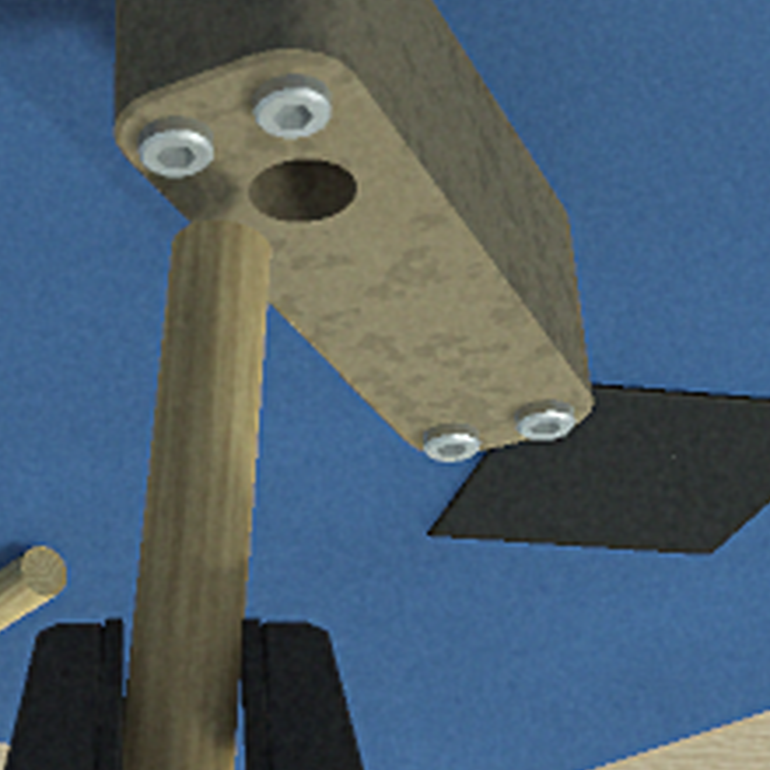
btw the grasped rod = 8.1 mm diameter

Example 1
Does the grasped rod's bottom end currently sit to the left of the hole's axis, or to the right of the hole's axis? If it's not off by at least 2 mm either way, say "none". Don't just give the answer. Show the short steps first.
Tip at [221, 248], hole at [302, 191]
Gap along the axis ≈ 5.6 mm
Pushed straight in, it lands at [220, 192]
Its miss has a component of 82.5 px to the left
Scale that way ≈ 12.07 px/mm
Offset = 82.5 / 12.07 = 6.8 mm
Final answer: left
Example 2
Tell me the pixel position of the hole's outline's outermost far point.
[302, 222]
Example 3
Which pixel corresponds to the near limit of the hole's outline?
[302, 158]
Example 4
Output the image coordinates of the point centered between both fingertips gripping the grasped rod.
[182, 647]
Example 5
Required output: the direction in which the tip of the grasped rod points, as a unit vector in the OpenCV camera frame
[0.09, -0.88, 0.46]
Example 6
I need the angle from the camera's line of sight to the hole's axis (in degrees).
55
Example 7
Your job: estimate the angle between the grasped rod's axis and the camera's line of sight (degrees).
57
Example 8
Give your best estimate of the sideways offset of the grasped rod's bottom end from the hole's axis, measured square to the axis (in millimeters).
6.8
